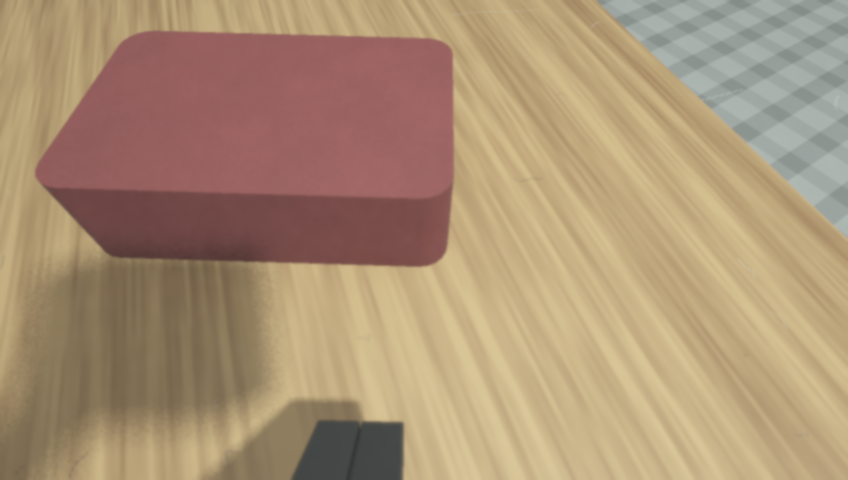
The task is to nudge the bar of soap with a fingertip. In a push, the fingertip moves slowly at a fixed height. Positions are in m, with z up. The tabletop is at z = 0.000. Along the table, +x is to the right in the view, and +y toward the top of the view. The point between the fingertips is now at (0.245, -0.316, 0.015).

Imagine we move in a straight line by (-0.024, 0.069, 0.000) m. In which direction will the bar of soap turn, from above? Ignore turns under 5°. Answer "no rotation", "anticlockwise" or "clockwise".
no rotation
